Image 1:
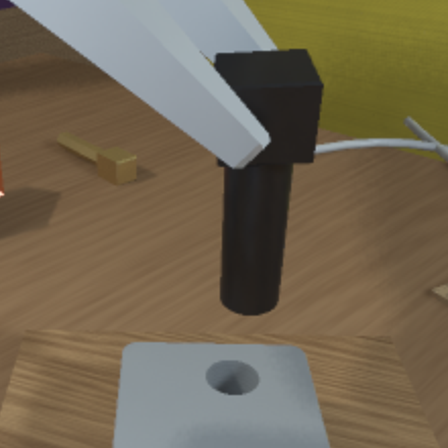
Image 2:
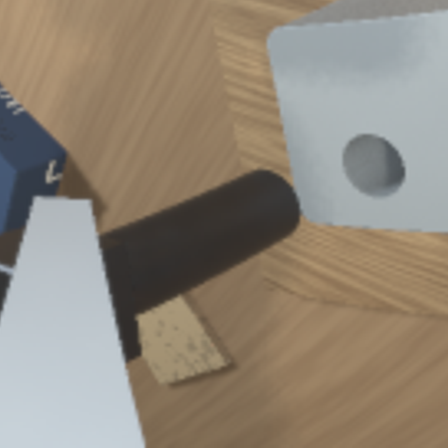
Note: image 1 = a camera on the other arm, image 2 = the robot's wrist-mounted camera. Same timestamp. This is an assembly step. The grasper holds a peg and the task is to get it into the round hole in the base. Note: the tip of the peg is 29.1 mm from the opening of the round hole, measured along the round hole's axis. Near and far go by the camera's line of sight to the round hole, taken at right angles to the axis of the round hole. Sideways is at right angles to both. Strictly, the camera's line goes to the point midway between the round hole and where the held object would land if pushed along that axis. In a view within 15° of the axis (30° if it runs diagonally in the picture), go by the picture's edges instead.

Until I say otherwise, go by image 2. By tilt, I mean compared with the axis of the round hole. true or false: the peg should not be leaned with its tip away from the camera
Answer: true
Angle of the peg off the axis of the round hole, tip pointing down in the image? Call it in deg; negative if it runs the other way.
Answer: +3.1
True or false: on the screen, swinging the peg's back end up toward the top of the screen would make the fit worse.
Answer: True
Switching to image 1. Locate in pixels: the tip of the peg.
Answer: (248, 299)
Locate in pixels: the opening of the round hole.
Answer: (232, 377)
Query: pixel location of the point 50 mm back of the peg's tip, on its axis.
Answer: (263, 97)
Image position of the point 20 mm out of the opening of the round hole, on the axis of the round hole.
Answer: (237, 317)
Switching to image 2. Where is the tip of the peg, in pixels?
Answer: (270, 203)
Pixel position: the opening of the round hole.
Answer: (372, 166)
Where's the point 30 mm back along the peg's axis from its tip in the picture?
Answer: (144, 264)
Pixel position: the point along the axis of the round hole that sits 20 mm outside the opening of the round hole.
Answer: (313, 209)
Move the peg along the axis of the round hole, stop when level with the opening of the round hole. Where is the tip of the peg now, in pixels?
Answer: (362, 142)
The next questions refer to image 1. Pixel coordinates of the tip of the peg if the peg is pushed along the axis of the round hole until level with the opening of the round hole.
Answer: (239, 390)
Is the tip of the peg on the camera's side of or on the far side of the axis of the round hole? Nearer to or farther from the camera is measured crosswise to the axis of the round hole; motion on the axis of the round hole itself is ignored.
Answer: Camera's side
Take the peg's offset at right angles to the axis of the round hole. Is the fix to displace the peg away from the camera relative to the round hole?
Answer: Yes
